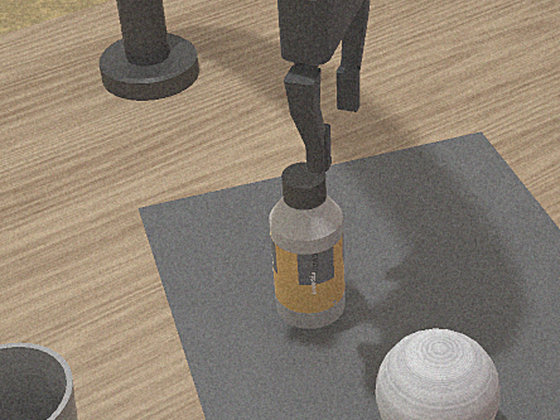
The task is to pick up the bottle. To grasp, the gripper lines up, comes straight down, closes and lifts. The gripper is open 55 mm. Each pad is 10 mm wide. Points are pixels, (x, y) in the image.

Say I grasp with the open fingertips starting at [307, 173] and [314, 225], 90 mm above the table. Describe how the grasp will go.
It's held firmly, and lifts cleanly.
